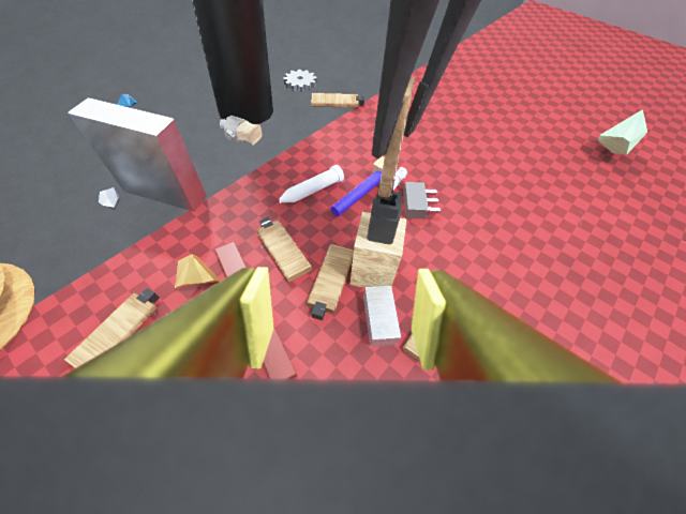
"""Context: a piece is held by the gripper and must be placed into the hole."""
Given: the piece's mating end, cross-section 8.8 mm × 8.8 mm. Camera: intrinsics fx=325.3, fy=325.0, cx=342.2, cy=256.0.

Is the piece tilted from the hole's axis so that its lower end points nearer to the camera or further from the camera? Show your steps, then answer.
If it were straight, the piece would be seen about 46° from end-on
It's seen about 51° from end-on
Its rear end leans 51 - 46 = 5° further from the camera, so its lower end points nearer to the camera
=> Nearer
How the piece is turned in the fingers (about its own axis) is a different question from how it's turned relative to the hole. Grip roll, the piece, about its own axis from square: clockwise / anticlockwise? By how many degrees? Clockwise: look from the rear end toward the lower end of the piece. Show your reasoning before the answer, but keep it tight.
Across its lower end, its midline runs from (378, 194) to (391, 196)
Square in the fingers, that would run from (379, 192) to (390, 198)
So it's rolled about 23° anticlockwise
=> Anticlockwise, 23°
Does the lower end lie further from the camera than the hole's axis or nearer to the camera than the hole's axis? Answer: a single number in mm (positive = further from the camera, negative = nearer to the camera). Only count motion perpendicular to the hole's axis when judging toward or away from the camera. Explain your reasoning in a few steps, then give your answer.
Lower end at (384, 195), hole at (388, 199)
Gap along the axis ≈ 1.8 mm
Pushed straight in, it lands at (384, 197)
Its miss has a component of 1.2 px further from the camera
Scale that way ≈ 1.12 px/mm
Offset = 1.2 / 1.12 = 1.1 mm
=> 1.1
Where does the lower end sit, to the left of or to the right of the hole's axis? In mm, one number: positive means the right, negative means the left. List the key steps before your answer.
Lower end at (384, 195), hole at (388, 199)
Gap along the axis ≈ 1.8 mm
Pushed straight in, it lands at (384, 197)
Its miss has a component of 4.4 px to the left
Scale that way ≈ 1.57 px/mm
Offset = 4.4 / 1.57 = 2.8 mm
=> -2.8
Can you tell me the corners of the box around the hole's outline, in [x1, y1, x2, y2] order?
[379, 192, 397, 206]
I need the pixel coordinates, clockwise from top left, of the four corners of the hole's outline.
(381, 192), (397, 195), (395, 206), (379, 203)
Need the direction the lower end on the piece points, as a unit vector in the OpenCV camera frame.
[-0.05, 0.64, 0.77]
